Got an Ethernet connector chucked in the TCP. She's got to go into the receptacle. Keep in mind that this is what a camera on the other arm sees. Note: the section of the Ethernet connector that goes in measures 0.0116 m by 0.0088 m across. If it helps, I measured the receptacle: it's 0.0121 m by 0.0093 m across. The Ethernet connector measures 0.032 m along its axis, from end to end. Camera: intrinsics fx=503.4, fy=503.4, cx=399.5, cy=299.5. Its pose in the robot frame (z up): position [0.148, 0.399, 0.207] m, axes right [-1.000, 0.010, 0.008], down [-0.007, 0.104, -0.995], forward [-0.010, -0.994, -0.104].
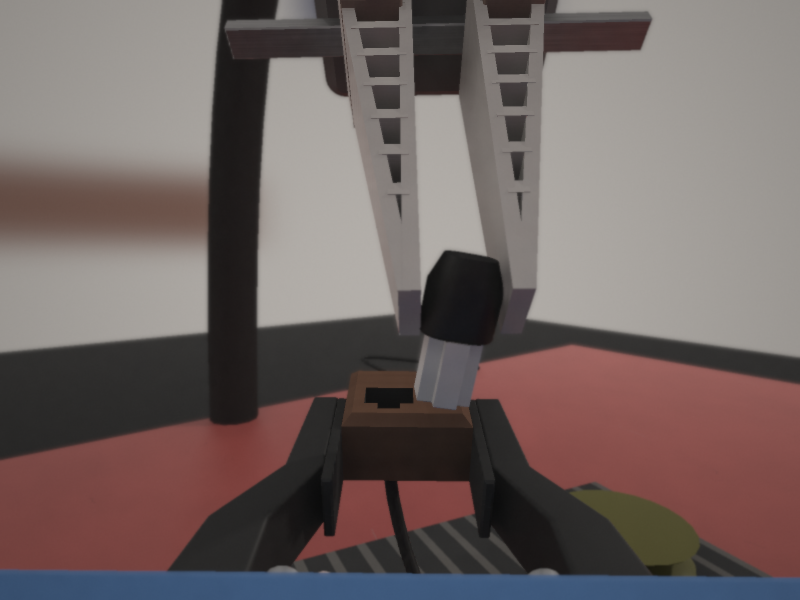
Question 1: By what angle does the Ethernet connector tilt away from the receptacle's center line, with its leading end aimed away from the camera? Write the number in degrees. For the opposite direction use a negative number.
-7.2
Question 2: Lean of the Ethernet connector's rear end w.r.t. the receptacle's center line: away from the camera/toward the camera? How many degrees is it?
away, 7.2°
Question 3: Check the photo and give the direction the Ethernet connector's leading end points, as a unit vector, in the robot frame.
[0.17, -0.16, -0.97]
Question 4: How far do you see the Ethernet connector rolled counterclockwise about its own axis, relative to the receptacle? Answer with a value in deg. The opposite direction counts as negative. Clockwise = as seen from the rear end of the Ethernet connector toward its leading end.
2.9
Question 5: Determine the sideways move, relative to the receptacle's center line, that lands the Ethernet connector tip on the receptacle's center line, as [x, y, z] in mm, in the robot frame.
[11.6, -12.5, 3.6]
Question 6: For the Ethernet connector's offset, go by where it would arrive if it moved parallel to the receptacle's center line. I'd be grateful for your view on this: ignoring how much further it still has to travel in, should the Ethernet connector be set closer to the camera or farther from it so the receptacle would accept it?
farther
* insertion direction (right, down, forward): [-0.01, 0.93, 0.37]
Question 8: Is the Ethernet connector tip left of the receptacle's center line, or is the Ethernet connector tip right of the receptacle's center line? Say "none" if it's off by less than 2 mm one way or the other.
right
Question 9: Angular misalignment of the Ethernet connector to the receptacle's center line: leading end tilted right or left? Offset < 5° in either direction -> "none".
left
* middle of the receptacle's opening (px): [389, 395]
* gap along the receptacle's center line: 8 mm
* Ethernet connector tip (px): [440, 397]
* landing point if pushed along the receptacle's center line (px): [439, 427]
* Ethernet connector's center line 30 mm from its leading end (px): [469, 266]
